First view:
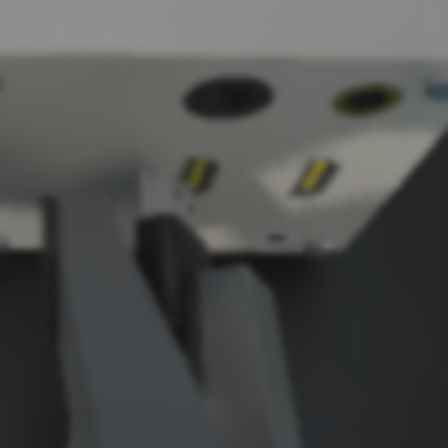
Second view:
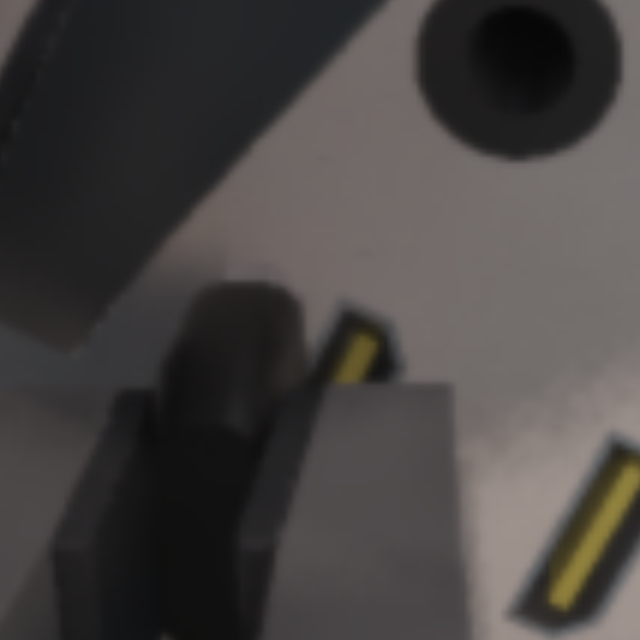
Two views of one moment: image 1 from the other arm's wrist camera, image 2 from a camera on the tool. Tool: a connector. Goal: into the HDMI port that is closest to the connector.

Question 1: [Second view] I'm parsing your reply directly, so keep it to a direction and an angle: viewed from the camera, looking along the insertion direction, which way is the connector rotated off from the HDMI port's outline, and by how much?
counterclockwise 29°
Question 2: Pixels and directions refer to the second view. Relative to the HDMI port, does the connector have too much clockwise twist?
No.
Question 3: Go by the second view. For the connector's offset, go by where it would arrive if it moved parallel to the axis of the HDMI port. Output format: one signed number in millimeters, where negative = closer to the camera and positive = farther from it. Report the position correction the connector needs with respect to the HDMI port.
2.7
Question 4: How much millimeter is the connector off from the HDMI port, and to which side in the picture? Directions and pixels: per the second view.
4.4 mm to the left
